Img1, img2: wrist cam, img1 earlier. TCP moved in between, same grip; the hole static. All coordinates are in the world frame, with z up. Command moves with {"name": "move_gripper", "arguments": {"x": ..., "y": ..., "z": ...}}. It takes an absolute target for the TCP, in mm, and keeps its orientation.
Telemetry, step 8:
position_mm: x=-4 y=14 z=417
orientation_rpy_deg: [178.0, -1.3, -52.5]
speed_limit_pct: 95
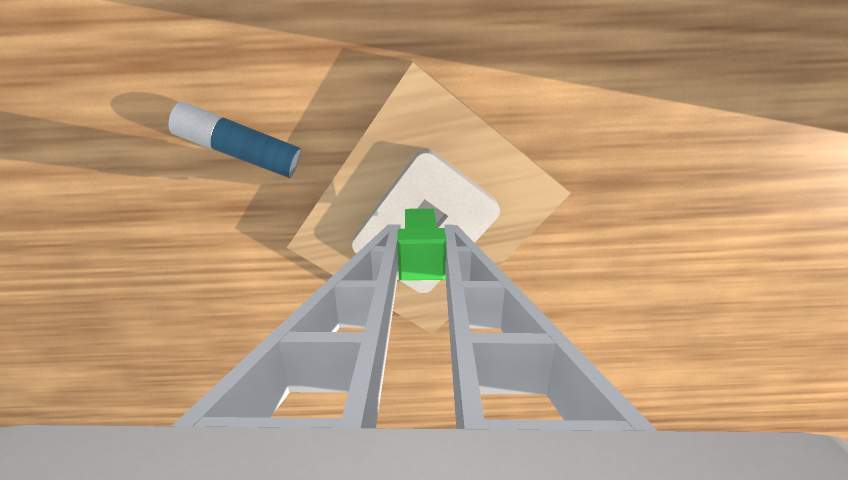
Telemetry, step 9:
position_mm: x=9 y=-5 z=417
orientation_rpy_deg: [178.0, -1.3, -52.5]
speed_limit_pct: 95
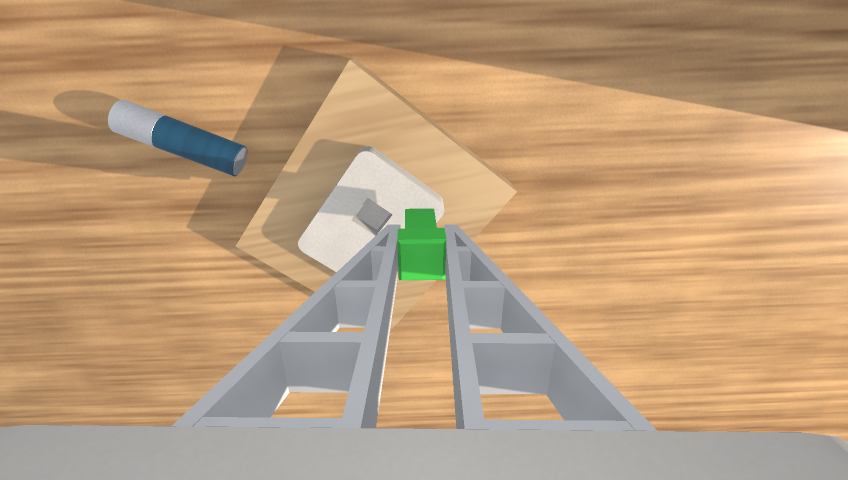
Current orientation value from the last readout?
[178.0, -1.3, -52.5]
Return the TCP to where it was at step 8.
{"name": "move_gripper", "arguments": {"x": -4, "y": 14, "z": 417}}
